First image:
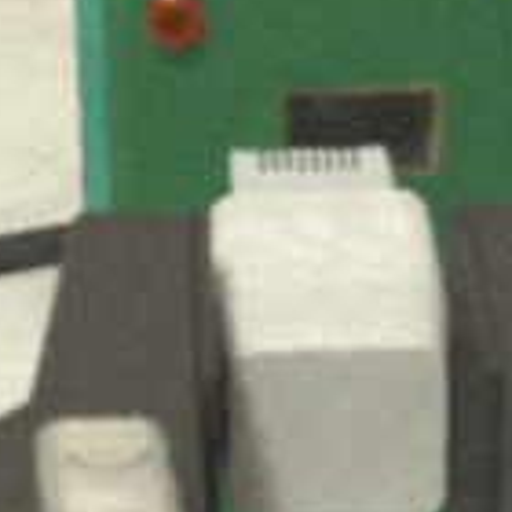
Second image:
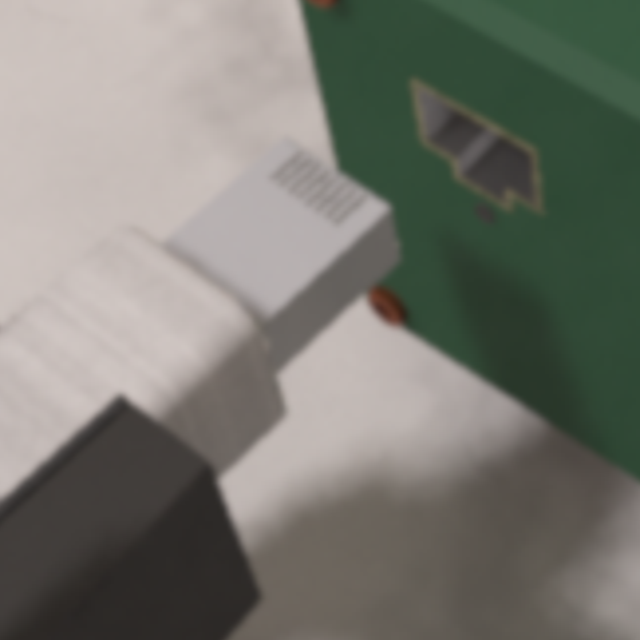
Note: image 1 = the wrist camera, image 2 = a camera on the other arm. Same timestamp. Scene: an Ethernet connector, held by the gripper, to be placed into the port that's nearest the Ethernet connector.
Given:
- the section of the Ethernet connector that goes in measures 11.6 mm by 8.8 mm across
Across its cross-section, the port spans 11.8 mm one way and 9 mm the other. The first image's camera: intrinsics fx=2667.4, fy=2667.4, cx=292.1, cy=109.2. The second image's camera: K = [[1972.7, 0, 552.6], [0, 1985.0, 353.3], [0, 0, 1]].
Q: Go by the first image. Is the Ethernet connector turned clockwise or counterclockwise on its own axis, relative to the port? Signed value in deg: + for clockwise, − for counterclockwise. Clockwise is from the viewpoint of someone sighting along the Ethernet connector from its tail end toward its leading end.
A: 0
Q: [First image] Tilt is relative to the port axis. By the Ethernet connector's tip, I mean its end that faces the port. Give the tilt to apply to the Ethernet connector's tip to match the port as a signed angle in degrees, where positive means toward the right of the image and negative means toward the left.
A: -2°
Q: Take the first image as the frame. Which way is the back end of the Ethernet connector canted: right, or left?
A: It's canted left.
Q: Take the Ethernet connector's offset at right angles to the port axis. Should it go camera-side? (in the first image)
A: No.
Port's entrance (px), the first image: [360, 131]
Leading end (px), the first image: [307, 188]
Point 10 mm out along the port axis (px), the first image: [374, 185]
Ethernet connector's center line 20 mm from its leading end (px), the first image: [322, 312]
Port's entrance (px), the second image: [477, 146]
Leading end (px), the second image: [344, 196]
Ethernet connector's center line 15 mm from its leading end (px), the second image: [208, 318]
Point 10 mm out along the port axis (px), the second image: [396, 226]
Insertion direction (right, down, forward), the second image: [0.62, -0.67, 0.41]
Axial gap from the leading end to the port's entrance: 10.3 mm
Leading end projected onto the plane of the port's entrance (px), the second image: [428, 116]
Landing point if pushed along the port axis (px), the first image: [296, 132]
